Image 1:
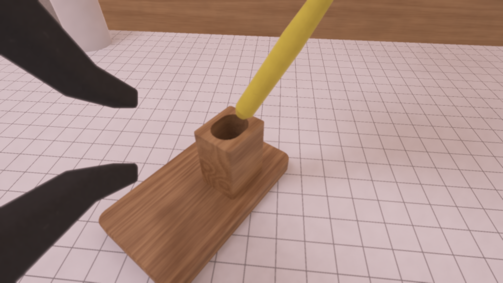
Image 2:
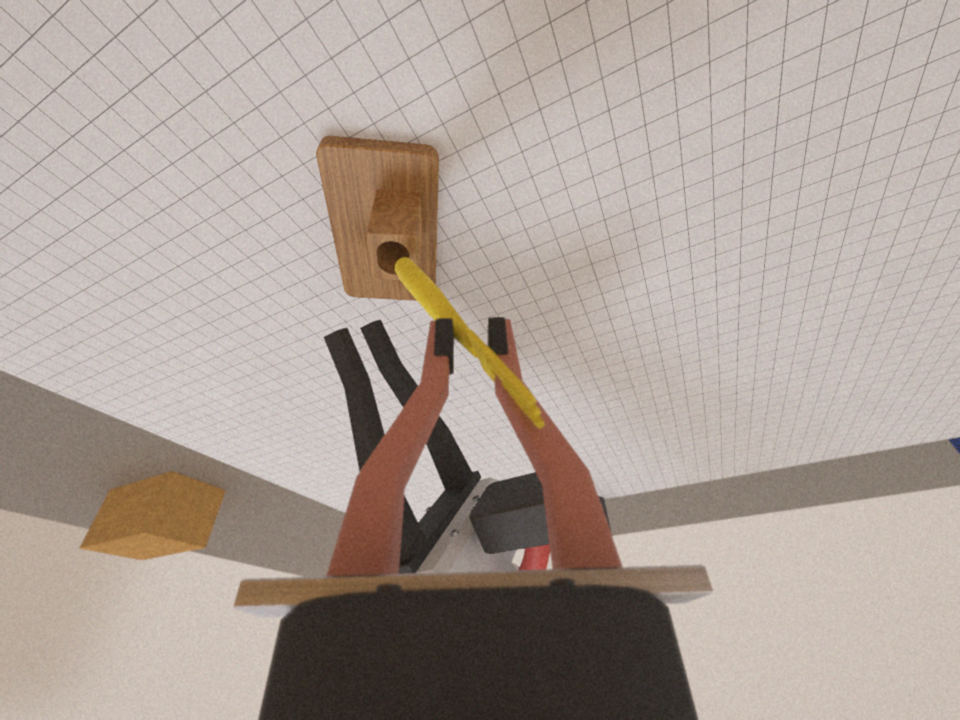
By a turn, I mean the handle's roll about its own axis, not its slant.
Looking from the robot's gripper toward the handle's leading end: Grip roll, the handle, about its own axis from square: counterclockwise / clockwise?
Counterclockwise
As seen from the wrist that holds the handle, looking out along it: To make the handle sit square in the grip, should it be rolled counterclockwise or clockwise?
Clockwise
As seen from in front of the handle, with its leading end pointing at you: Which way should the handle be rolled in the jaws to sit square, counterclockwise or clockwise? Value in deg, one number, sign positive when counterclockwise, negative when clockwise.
19
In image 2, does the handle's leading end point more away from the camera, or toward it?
Away
